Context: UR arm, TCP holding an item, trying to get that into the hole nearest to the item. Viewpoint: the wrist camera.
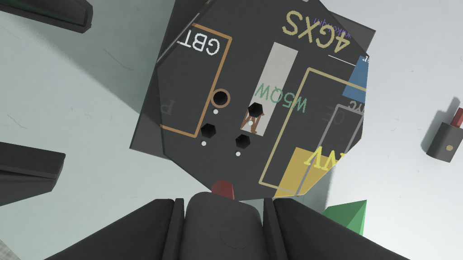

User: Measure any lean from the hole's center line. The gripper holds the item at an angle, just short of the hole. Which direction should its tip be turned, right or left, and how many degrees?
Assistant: Left, 6 degrees

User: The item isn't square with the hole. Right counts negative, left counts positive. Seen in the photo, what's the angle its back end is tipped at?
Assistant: 6°

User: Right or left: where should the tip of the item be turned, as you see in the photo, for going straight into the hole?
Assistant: left
